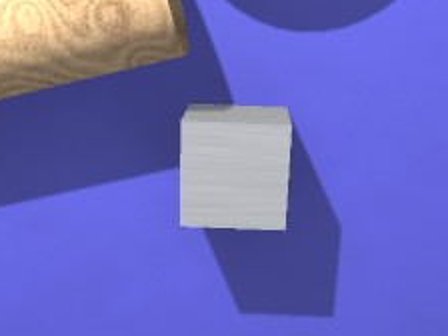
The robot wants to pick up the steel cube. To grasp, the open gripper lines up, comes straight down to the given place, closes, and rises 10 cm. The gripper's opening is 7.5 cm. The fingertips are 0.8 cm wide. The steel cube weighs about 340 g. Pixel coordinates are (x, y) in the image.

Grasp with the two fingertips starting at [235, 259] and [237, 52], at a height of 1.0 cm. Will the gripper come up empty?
No.
